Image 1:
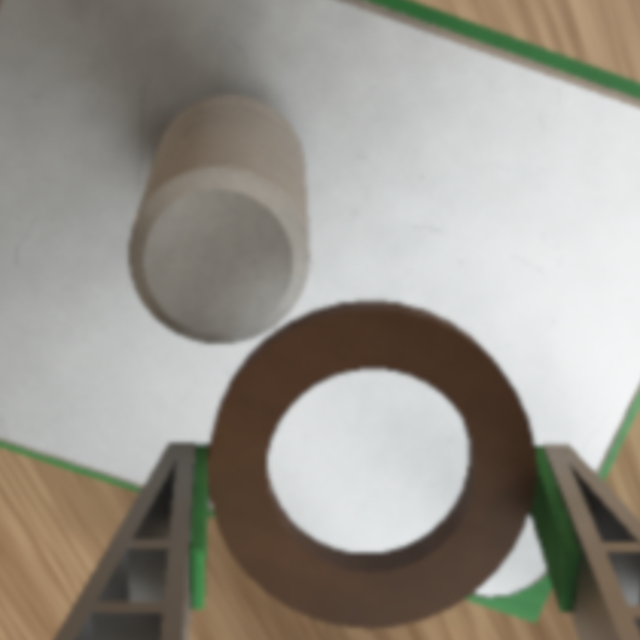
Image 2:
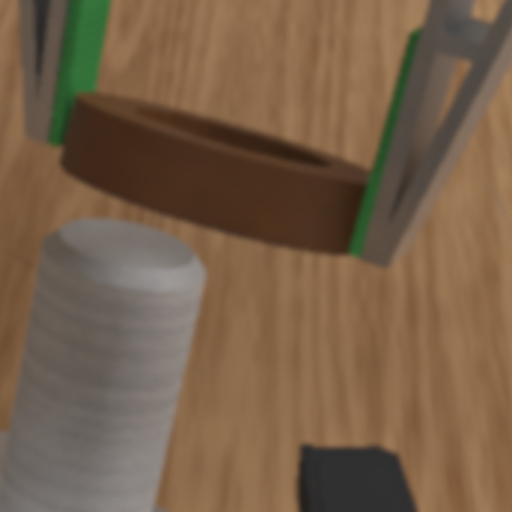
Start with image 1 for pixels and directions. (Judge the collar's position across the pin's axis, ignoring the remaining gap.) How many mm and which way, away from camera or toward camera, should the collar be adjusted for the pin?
14.9 mm toward the camera.
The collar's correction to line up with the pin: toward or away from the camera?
Toward
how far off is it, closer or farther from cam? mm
farther, 14.9 mm
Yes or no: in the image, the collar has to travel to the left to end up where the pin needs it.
Yes
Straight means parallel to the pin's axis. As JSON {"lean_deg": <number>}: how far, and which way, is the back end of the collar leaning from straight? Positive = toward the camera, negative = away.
{"lean_deg": 10}
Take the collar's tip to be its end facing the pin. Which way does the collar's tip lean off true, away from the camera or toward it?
Away
